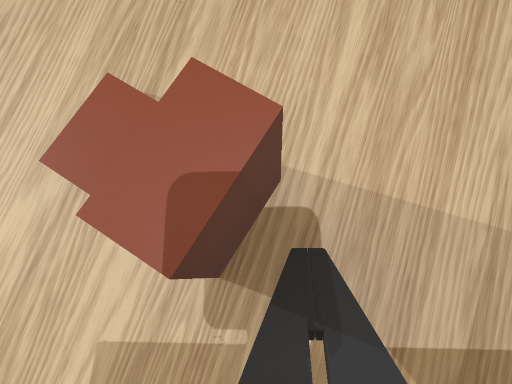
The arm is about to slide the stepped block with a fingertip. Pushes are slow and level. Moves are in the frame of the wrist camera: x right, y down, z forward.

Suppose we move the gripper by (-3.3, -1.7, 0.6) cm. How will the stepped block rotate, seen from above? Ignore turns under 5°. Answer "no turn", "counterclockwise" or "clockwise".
no turn

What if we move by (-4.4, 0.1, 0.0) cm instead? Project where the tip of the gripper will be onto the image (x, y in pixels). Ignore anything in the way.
(174, 255)
